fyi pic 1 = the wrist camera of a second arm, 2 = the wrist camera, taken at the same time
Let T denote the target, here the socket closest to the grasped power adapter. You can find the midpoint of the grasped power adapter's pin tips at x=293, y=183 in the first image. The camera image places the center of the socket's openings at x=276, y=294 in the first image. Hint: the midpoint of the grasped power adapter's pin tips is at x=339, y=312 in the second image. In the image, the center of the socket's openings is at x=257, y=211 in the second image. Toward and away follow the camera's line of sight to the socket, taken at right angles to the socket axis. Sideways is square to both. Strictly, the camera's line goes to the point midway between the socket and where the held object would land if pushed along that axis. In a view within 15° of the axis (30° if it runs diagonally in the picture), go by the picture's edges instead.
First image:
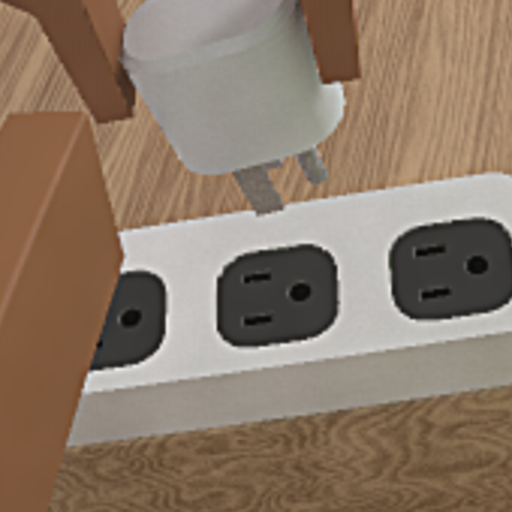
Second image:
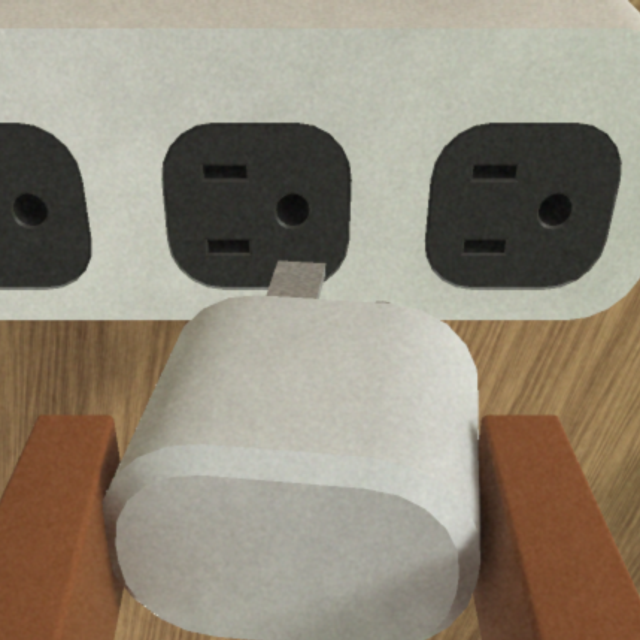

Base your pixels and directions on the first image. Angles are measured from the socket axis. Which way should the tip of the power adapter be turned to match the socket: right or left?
Left
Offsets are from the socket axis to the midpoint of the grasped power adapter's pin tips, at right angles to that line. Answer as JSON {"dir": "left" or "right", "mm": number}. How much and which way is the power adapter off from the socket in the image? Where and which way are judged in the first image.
{"dir": "right", "mm": 12.5}
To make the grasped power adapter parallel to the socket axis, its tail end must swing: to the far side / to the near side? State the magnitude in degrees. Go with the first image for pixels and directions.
near side, 3.8°
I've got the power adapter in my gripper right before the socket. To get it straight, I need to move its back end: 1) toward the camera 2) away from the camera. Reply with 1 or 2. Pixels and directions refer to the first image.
1
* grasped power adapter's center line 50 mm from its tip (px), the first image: x=207, y=20
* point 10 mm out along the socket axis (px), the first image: x=267, y=271
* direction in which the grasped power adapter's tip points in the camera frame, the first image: [0.21, 0.57, 0.79]
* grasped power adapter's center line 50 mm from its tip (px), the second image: x=288, y=551
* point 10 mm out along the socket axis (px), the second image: x=255, y=237
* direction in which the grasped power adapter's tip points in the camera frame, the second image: [0.13, -0.64, 0.76]
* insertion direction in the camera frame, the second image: [0.00, -0.67, 0.74]
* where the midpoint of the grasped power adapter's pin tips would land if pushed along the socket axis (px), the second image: x=332, y=198
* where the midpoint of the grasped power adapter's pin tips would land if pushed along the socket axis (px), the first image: x=325, y=280
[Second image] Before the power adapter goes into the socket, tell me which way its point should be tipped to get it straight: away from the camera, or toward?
Toward
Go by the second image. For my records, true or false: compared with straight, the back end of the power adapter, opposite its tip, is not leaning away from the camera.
True
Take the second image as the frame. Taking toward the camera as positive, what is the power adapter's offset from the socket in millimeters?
2.3 mm
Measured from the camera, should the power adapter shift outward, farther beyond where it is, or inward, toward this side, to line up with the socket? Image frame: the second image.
Outward
